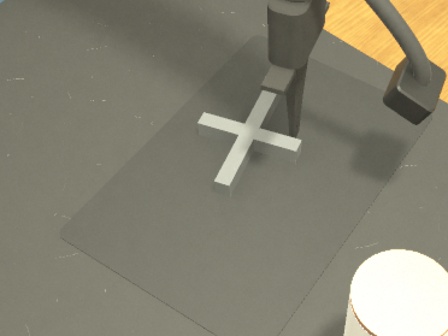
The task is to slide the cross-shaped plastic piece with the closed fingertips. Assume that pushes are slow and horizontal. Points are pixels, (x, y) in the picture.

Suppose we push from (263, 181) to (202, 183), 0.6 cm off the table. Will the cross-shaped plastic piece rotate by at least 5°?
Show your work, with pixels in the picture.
In the picture, it goes mostly left.
The center of mass is at (249, 137).
The push's line passes below the center of mass.
Pushing left, below the center of mass, turns it clockwise.
Answer: Yes.
